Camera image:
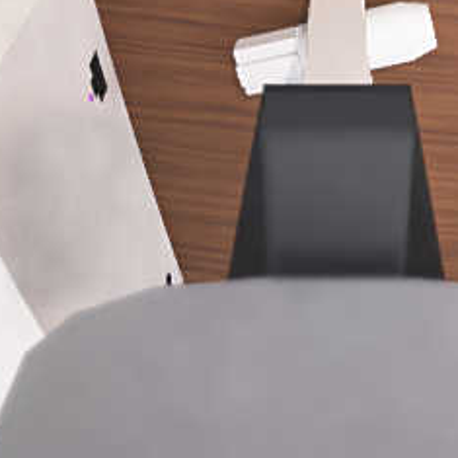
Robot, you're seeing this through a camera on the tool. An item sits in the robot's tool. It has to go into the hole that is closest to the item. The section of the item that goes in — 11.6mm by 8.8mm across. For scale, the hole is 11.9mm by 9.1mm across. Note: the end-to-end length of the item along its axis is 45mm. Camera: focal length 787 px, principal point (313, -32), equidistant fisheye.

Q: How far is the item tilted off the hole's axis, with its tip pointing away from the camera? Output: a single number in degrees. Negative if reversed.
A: 4
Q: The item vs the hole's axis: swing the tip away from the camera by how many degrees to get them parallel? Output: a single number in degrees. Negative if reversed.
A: -4
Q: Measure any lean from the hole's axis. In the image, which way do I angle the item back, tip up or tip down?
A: Tip up
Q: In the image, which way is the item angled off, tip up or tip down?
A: Tip down
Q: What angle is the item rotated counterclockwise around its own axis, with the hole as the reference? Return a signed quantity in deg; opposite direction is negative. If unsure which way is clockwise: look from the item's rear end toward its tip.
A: -10
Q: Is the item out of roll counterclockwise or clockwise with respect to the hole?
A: clockwise
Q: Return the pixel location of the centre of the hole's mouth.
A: (98, 76)
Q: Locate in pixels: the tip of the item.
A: (242, 67)
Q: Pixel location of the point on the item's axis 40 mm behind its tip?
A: (409, 30)
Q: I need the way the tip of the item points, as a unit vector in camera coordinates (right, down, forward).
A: [-0.97, 0.23, 0.13]
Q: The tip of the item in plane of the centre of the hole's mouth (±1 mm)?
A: no
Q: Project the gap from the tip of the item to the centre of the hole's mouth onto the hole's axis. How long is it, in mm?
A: 35.9 mm
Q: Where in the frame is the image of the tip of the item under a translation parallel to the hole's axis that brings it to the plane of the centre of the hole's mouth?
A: (98, 76)
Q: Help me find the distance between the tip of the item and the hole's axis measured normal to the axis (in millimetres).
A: 0.0 mm
